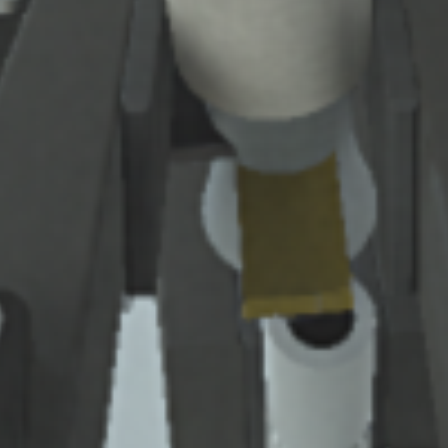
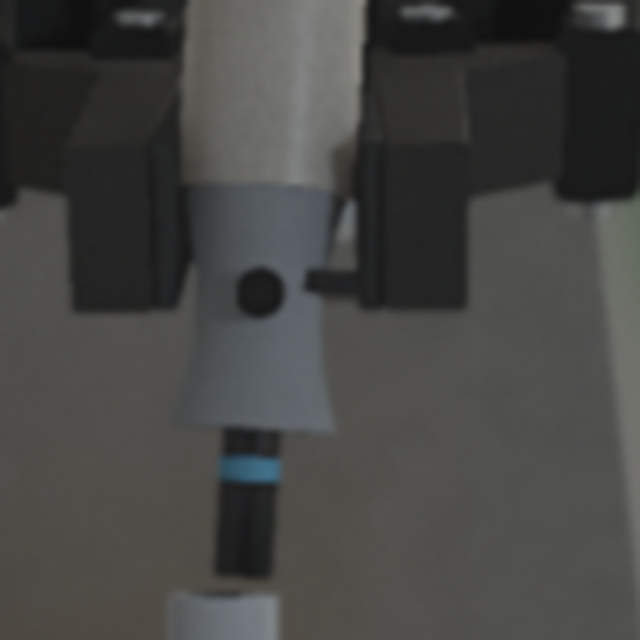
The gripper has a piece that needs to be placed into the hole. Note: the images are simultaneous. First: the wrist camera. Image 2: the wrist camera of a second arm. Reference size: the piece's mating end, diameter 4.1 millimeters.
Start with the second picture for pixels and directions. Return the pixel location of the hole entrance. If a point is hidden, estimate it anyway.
(221,595)
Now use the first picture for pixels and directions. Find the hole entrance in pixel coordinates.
(320,317)
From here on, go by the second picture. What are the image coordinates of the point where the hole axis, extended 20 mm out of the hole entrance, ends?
(221,302)
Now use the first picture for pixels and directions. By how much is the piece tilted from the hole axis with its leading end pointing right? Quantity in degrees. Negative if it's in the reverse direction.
+4
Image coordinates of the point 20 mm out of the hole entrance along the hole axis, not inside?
(324,128)
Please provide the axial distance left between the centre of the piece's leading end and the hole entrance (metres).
0.0013 m
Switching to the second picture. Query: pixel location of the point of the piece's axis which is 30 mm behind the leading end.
(268,137)
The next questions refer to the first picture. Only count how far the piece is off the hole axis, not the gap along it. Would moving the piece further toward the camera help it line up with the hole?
Yes
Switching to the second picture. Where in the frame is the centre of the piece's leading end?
(242,576)
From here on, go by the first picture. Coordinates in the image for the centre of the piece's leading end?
(298,297)
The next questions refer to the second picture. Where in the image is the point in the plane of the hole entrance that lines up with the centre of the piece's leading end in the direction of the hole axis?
(242,595)
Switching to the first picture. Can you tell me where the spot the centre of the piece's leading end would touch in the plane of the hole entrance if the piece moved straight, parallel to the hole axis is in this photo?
(298,308)
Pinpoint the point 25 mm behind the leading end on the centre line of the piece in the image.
(274,46)
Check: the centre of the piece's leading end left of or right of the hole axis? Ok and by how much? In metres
Left, 0.0015 m
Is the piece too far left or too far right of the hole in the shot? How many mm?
Left, 1.5 mm
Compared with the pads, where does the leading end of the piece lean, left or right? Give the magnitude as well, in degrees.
Right, 3 deg
